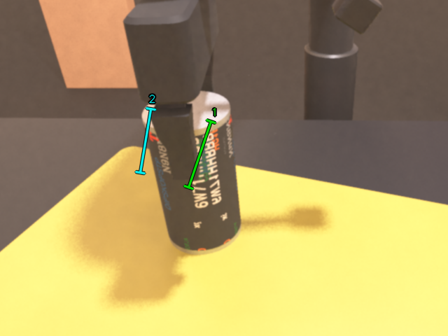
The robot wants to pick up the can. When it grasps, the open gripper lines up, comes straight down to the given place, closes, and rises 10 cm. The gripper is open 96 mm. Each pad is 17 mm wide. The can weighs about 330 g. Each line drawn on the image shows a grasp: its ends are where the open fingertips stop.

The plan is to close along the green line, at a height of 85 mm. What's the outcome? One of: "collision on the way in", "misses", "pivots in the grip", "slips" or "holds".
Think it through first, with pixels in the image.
Open fingertips: [188, 187] and [211, 121]
Way in: clear.
The fingers overlap it by 37 mm from their tips.
Width at the pads: 65 mm
Once gripped, the pads press on it head-on.
Weight: about 330 g
Center of mass: [196, 174], 7 mm horizontally from the middle of where it's gripped
The pads can hold that.
Answer: holds
